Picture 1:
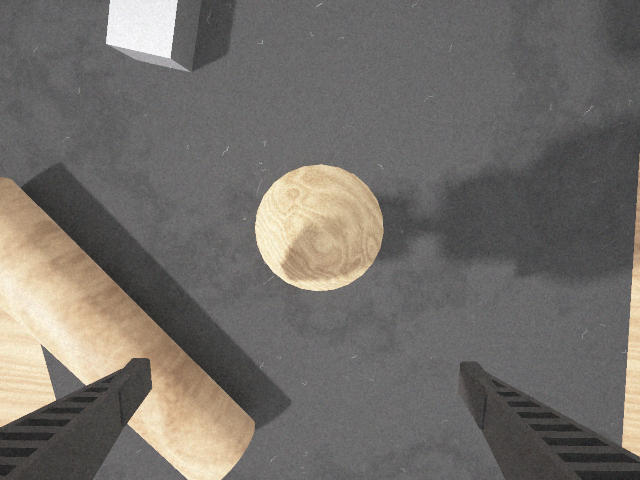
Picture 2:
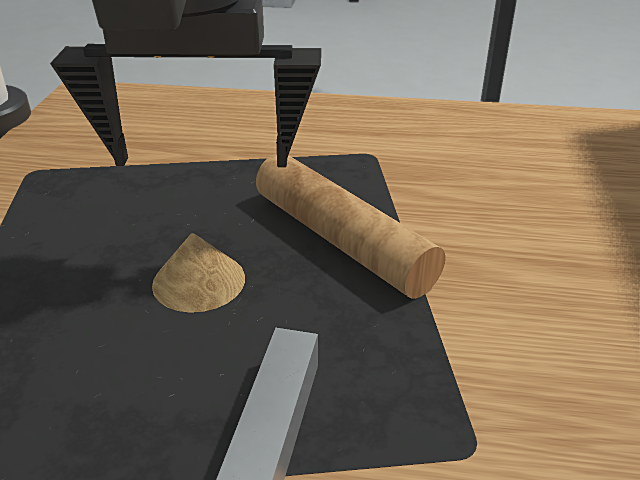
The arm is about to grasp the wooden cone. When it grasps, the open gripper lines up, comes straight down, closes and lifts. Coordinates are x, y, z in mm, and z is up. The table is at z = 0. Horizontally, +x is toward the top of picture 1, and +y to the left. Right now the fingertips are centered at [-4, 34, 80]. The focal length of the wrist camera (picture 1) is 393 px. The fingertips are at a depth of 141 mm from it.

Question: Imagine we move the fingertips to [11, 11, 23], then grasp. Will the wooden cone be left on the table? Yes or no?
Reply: Yes

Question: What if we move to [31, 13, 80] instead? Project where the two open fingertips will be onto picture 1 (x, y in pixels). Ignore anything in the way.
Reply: [205, 278] and [529, 282]

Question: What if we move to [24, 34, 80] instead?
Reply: [144, 298] and [464, 302]

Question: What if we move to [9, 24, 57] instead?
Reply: [197, 312] and [466, 315]

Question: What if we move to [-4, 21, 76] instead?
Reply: [194, 367] and [491, 370]

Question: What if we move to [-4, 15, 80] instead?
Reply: [206, 373] and [513, 376]

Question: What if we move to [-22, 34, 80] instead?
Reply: [156, 417] and [454, 420]

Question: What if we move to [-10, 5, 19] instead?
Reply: [260, 319] and [474, 322]
